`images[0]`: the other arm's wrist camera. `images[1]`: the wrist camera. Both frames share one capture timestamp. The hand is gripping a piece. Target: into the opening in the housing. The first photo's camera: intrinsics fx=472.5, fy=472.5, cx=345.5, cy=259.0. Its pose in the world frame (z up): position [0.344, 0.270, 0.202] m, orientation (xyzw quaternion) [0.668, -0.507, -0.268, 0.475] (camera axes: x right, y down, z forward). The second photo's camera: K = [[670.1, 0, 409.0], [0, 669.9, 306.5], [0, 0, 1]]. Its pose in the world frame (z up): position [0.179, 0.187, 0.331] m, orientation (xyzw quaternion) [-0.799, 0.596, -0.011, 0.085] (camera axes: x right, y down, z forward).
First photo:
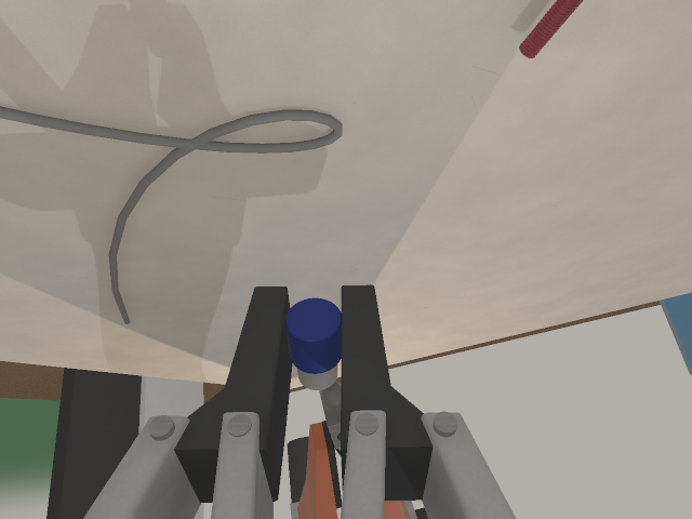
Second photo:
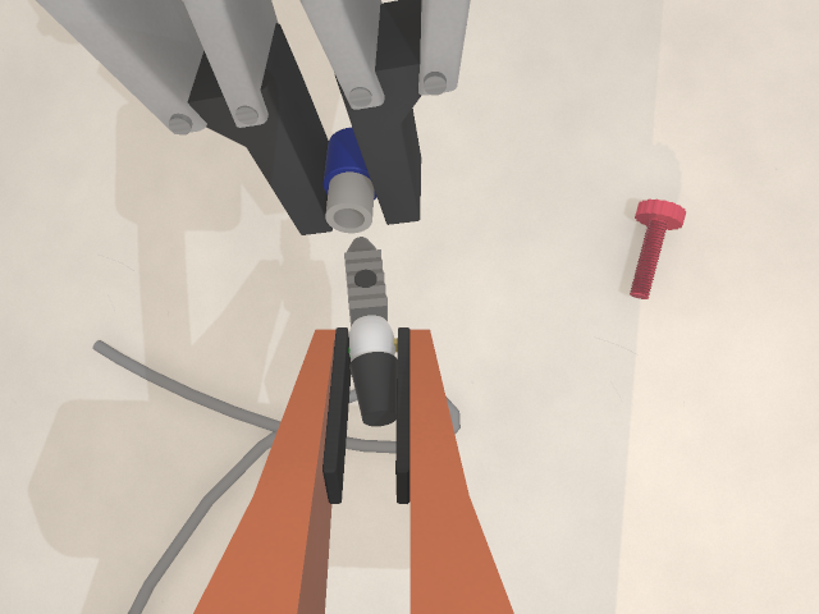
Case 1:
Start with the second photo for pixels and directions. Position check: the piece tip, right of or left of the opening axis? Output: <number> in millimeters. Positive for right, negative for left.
3.2

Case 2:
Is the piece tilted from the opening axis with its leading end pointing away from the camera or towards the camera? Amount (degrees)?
away, 4°

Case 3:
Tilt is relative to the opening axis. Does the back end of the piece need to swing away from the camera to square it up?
Yes

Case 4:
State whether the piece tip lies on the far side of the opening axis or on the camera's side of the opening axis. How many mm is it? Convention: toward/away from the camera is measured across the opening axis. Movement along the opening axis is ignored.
camera's side, 0.6 mm

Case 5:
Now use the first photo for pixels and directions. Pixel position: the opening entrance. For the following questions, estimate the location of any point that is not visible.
[318, 373]

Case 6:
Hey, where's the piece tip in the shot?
[330, 385]

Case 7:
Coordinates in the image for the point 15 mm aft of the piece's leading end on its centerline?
[338, 412]

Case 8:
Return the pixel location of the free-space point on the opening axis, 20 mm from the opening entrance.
[321, 409]

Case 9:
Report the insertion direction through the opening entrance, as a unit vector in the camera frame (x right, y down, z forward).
[-0.01, -0.74, -0.67]

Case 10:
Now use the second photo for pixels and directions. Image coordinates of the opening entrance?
[349, 218]

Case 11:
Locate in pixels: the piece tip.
[360, 242]

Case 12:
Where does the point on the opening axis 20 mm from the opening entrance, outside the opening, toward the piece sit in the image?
[342, 287]

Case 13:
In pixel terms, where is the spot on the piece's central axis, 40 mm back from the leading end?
[376, 391]

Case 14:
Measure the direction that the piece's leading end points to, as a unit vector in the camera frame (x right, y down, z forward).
[-0.12, -0.81, 0.57]

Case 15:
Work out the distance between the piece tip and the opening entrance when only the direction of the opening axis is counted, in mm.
7.3 mm

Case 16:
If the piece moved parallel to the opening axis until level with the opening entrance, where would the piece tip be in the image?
[362, 218]

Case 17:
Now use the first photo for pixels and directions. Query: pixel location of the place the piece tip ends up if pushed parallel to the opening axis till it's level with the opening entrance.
[329, 371]

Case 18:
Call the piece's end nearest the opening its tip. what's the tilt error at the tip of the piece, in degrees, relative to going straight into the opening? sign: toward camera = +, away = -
-2°

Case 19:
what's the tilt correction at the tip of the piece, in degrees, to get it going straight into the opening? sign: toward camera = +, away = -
+2°

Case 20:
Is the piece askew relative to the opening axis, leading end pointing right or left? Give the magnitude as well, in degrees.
left, 9°
